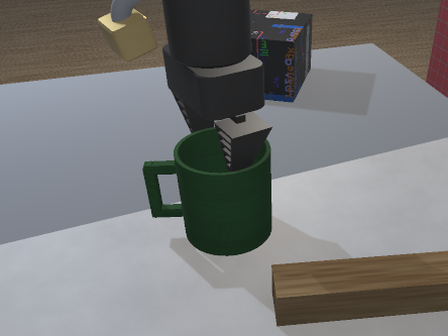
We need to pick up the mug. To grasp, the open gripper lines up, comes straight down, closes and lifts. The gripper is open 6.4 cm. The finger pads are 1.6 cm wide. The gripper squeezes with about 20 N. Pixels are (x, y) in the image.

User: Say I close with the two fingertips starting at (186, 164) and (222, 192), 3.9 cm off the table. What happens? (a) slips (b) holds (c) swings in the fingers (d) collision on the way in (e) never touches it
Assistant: b
